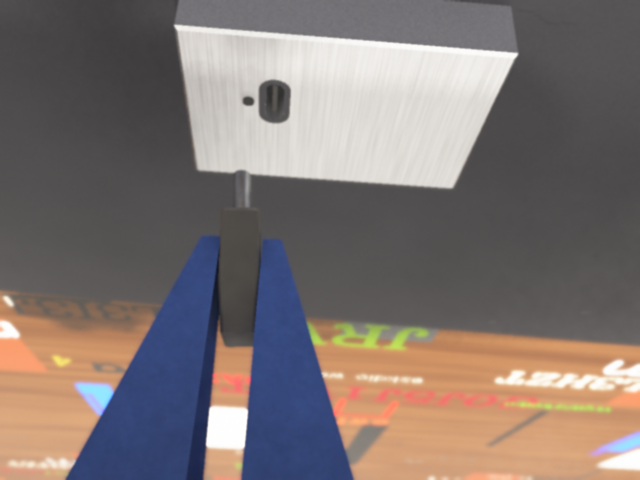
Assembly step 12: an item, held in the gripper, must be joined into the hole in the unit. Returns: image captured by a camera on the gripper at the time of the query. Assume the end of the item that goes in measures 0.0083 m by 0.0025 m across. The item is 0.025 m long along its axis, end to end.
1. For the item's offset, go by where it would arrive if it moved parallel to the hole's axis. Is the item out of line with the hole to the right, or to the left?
left
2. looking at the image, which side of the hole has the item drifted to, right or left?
left
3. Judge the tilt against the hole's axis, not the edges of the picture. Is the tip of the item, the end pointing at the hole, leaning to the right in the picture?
No
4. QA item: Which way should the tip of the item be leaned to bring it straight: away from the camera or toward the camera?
The tip should be leaned 8° away from the camera.
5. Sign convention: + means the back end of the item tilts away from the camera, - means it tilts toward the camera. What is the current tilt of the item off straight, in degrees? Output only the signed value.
+8
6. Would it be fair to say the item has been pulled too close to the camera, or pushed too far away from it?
pushed
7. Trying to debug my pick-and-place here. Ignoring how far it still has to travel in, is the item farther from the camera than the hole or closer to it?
Farther
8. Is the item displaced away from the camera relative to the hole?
Yes
